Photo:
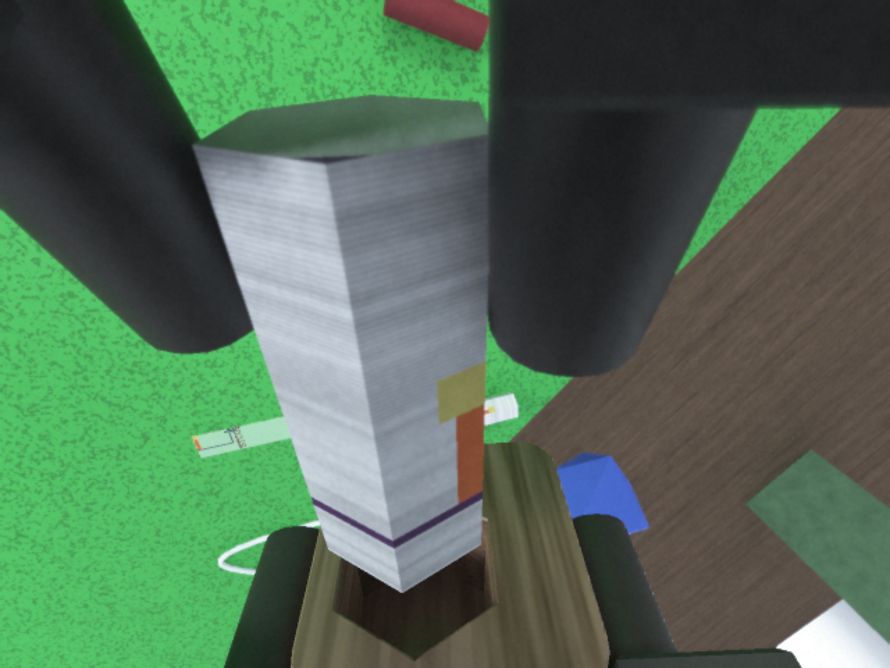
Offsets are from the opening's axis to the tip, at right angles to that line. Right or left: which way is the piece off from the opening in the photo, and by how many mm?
Left, 1 mm

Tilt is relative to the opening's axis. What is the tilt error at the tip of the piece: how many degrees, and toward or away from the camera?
4° away from the camera
